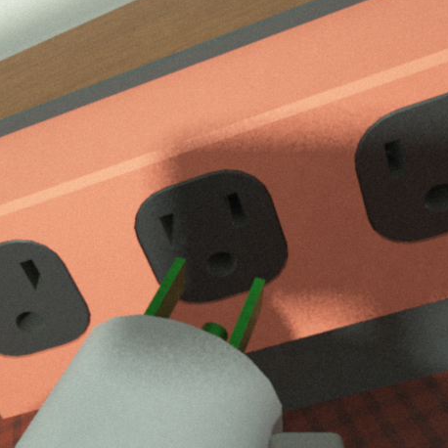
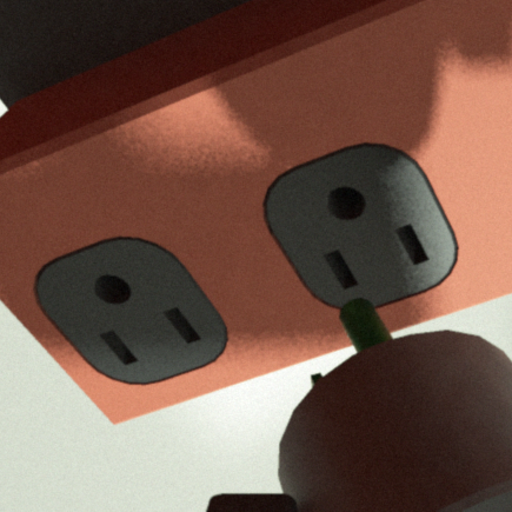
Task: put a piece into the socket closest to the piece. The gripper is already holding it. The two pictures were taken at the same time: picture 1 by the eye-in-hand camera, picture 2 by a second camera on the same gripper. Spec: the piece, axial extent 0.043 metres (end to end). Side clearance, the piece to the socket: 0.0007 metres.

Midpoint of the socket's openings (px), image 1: (212, 241)
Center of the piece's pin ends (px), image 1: (217, 305)
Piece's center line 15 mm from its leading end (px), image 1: (186, 372)
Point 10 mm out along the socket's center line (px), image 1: (216, 272)
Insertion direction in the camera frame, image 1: [0.02, -0.52, 0.85]
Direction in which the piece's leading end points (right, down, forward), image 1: [0.40, -0.55, 0.74]
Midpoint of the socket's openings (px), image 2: (362, 233)
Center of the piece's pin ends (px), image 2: (359, 347)
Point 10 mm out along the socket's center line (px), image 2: (357, 269)
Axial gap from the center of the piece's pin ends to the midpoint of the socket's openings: 23.6 mm
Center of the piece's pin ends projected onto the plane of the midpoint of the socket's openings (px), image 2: (371, 250)
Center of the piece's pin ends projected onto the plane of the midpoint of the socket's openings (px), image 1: (206, 227)
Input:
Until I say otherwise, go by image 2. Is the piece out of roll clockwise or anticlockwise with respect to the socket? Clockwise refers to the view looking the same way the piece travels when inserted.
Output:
Clockwise
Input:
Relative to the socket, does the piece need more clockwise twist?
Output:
No.
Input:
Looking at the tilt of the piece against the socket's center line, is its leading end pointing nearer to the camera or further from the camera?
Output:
Further
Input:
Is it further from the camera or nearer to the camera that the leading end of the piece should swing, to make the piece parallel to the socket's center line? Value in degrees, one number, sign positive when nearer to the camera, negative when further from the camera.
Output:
9
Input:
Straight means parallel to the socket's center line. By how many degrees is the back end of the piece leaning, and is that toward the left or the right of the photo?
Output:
21°, toward the right.
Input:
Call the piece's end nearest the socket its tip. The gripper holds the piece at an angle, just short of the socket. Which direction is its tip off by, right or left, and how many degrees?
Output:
Left, 21 degrees
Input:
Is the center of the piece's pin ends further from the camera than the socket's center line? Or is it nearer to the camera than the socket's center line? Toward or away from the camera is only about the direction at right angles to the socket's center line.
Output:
Further
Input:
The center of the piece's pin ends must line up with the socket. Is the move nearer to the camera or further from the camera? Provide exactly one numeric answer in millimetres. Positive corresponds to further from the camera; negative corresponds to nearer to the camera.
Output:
-3.0
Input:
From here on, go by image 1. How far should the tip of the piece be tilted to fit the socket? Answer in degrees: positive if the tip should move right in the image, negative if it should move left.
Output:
-23°
